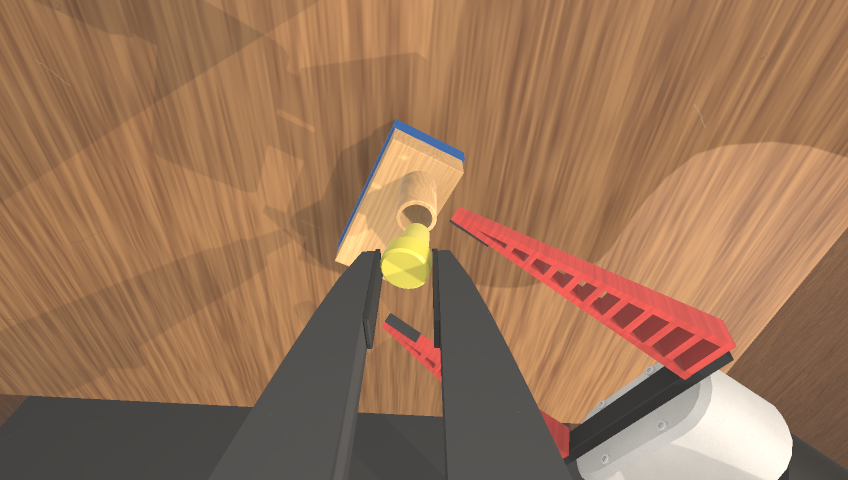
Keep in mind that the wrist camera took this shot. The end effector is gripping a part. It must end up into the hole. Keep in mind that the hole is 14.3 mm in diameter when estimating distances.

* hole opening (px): (416, 218)
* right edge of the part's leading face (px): (429, 235)
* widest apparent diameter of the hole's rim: 32 px
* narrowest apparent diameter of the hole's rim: 27 px
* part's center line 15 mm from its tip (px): (409, 254)
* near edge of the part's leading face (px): (418, 223)
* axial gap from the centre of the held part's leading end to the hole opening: 11.5 mm
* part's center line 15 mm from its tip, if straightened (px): (416, 255)
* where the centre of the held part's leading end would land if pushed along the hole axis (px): (418, 218)
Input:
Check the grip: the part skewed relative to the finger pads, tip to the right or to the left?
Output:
right
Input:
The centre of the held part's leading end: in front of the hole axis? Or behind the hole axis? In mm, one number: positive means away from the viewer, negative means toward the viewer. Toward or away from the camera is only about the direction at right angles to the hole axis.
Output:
0.0
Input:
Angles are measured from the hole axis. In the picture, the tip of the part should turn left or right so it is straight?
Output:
left
